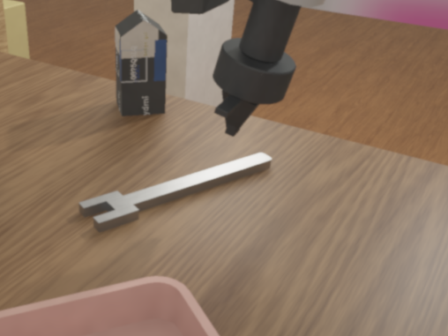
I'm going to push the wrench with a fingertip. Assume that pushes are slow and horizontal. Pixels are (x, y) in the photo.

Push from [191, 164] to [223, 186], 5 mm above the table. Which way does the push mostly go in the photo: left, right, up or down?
right

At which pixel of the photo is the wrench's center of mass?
[177, 188]

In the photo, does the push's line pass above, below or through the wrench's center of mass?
Above it

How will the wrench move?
It slides, and turns clockwise by about 20° (seen from above).
